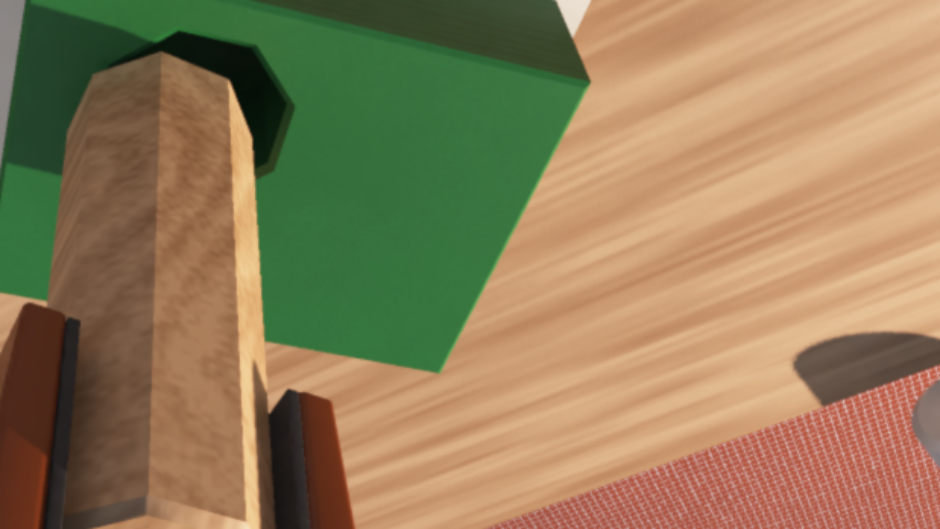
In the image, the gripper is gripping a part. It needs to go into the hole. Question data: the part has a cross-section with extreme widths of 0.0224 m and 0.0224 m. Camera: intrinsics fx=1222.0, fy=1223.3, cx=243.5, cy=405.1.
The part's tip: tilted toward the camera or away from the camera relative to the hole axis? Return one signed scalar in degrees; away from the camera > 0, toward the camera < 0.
-1
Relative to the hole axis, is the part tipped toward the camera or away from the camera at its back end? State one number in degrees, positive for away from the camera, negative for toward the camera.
1
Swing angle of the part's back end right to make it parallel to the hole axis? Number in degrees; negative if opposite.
-1
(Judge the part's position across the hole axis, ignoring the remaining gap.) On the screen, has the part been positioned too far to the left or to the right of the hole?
It has been positioned too far to the left.
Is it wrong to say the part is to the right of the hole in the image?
Yes
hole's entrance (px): (194, 119)
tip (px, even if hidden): (160, 128)
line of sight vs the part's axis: 34 degrees
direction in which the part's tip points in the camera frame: [-0.03, -0.73, 0.69]
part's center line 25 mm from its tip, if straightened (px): (154, 244)
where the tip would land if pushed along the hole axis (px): (160, 123)
